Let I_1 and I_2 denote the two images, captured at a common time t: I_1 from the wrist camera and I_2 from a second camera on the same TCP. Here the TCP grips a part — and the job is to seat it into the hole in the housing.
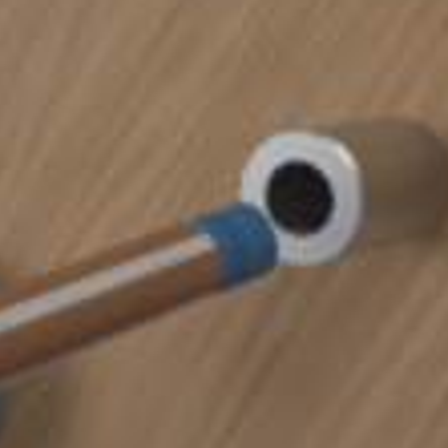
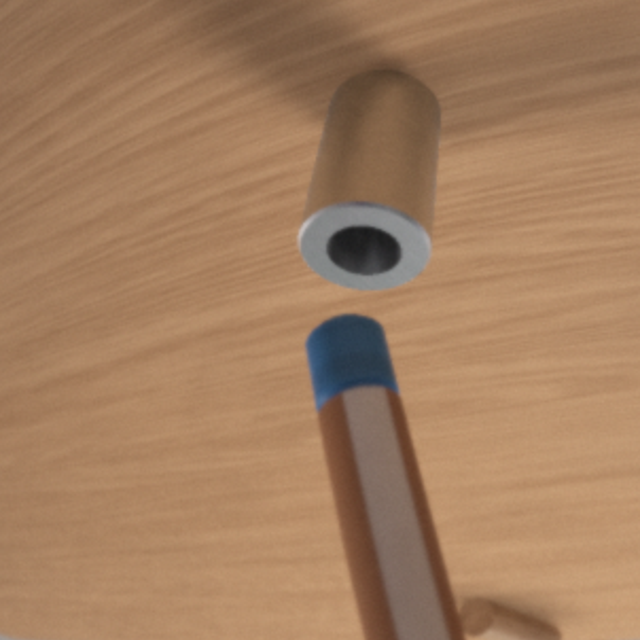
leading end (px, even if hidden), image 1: [254, 236]
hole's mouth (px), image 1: [298, 198]
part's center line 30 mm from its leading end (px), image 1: [35, 323]
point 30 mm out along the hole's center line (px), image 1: [148, 229]
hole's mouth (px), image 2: [363, 251]
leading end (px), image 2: [343, 332]
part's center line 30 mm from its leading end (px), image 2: [410, 621]
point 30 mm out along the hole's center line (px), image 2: [336, 494]
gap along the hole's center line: 13.8 mm
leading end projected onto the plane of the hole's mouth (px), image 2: [357, 232]
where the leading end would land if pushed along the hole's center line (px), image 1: [317, 221]

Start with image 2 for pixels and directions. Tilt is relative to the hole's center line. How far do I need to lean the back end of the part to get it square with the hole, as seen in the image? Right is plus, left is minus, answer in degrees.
-15°

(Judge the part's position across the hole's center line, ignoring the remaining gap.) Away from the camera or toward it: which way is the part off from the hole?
toward

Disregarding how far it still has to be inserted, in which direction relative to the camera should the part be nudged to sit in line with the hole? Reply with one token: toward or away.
away
